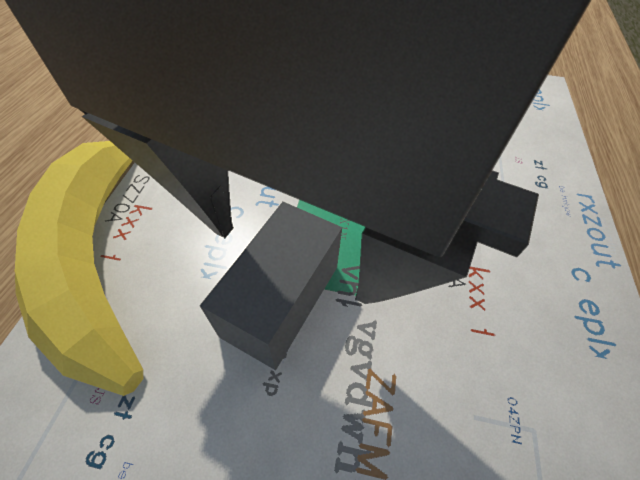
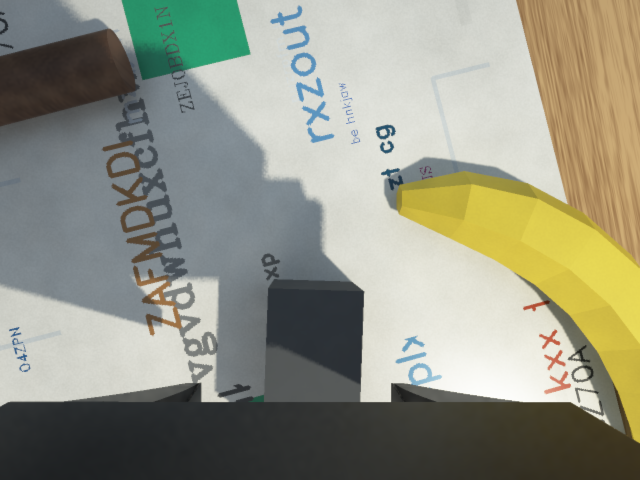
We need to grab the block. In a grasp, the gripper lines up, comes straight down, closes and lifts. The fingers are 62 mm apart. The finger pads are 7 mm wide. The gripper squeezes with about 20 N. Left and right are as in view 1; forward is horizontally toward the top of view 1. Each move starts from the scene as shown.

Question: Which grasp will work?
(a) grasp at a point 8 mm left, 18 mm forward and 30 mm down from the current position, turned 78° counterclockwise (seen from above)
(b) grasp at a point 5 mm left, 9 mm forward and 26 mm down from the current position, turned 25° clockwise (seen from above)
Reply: (b)

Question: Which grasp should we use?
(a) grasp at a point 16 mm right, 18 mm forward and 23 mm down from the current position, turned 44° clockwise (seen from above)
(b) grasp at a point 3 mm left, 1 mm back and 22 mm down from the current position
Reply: (b)

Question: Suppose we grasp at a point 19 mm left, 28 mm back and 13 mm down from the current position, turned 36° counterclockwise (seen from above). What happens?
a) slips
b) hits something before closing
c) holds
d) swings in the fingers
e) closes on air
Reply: a

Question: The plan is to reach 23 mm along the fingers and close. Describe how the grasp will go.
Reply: It's held firmly, and lifts cleanly.

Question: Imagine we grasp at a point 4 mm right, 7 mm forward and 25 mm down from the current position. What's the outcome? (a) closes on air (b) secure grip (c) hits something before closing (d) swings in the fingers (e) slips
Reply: b

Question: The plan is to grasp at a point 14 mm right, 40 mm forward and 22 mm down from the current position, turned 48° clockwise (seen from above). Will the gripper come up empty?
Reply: Yes.

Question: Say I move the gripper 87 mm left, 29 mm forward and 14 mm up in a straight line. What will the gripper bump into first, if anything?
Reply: Nothing

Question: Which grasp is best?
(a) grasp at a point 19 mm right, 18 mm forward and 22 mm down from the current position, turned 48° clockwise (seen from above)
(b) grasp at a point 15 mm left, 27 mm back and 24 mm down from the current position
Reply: (b)

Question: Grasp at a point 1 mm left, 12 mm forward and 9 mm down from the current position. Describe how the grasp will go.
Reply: It's held firmly, and lifts cleanly.

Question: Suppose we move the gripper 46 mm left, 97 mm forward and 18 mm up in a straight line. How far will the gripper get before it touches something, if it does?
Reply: All the way
